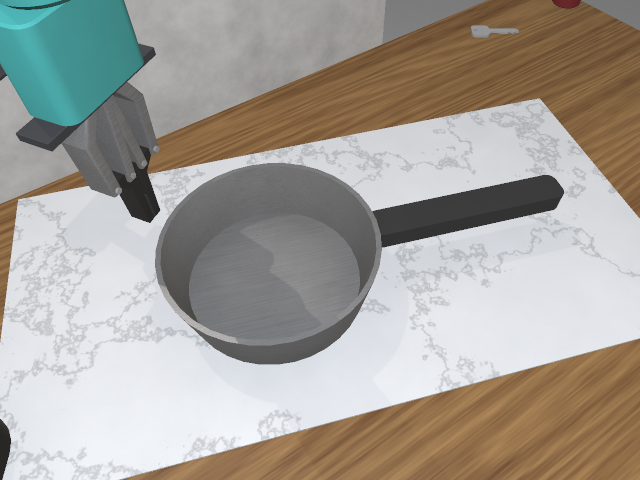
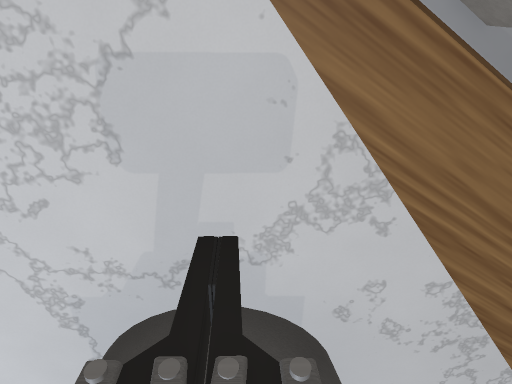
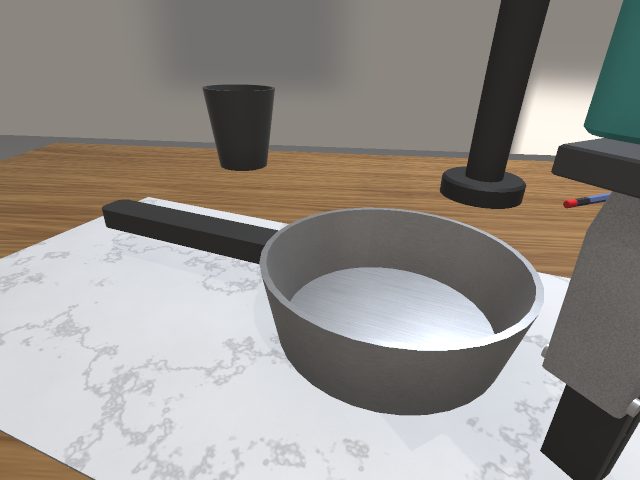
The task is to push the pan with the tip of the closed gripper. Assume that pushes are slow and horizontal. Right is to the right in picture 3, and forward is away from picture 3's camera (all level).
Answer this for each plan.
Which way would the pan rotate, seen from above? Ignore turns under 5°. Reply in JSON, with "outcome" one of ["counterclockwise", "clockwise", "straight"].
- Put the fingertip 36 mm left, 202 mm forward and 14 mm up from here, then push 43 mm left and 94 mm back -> {"outcome": "counterclockwise"}
